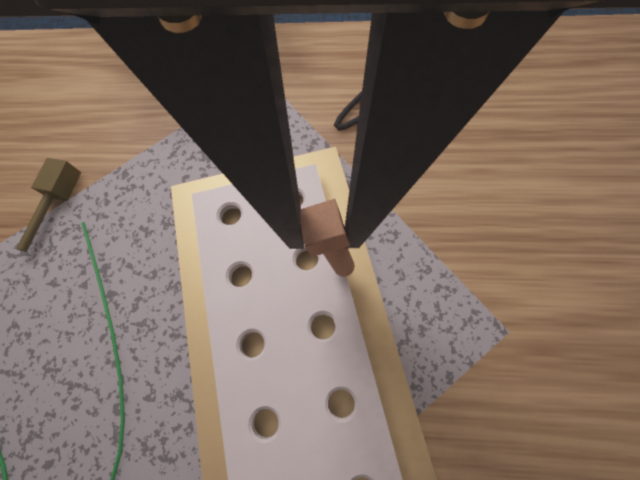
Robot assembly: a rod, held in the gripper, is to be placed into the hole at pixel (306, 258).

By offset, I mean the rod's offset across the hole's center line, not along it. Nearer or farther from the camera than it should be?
nearer
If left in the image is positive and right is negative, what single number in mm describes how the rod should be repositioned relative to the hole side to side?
+20.4 mm
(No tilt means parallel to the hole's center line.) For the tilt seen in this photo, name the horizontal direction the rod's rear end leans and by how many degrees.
Left, 8°
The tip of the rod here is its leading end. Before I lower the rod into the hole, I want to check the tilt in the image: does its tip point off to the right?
Yes
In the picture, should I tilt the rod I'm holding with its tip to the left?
Yes
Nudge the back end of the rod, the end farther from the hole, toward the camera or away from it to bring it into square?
Toward the camera
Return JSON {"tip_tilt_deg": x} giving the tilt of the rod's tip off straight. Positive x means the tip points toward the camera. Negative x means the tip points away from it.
{"tip_tilt_deg": 2}
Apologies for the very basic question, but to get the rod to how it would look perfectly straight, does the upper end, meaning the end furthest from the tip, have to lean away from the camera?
No
